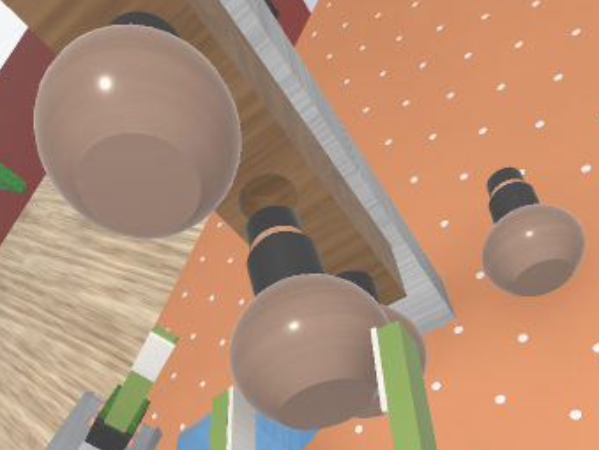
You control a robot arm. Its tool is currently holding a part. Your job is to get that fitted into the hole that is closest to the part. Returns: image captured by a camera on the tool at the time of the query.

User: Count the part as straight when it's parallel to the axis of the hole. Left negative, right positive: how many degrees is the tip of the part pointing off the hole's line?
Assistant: -6°

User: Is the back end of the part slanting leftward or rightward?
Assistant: It slants rightward.

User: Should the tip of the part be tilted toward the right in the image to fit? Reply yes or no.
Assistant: yes

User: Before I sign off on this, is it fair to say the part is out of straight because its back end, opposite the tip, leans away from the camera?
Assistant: Yes
